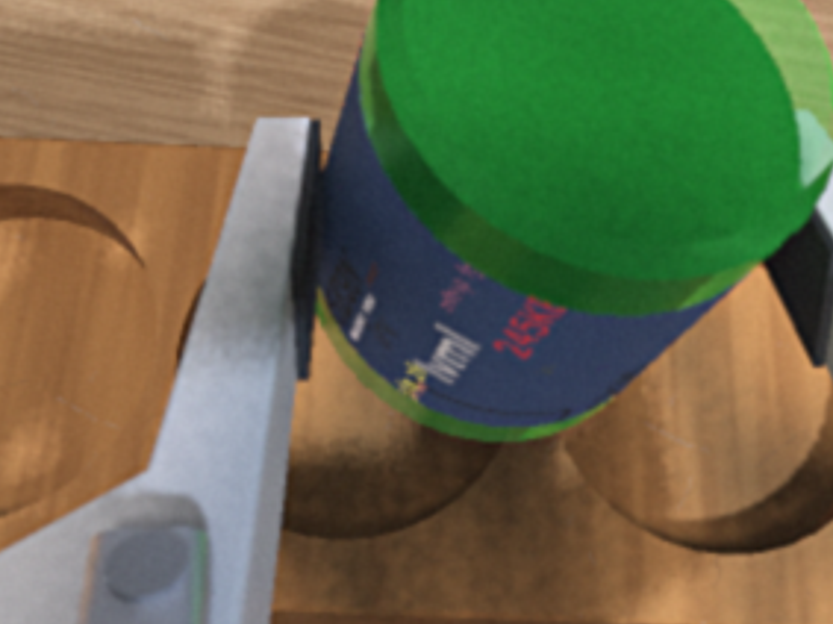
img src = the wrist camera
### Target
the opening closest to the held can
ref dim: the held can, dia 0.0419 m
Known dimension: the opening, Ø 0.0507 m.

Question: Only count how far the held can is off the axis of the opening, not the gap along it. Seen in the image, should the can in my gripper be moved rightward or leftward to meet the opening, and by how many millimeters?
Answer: Leftward, 17 mm
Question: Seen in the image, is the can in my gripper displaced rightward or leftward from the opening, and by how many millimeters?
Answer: Rightward, 17 mm
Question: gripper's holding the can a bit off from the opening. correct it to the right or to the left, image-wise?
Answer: to the left
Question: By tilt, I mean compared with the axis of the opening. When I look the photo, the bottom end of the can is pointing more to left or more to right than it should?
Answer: left
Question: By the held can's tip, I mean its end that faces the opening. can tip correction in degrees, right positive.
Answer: 12
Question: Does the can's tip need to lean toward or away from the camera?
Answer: It needs to lean away from the camera.
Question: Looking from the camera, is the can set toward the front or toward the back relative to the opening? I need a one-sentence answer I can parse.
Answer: It is set toward the front.
